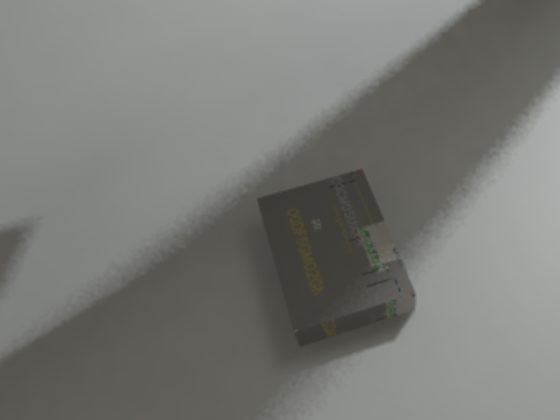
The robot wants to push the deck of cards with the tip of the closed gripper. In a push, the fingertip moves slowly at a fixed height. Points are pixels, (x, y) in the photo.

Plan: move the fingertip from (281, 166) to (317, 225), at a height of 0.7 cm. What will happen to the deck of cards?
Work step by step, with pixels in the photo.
In the photo, it goes mostly down.
The center of mass is at (333, 251).
The push's line passes through the center of mass.
Pushing down, through the center of mass, slides it with almost no turn.
Answer: It slides along with almost no turn.
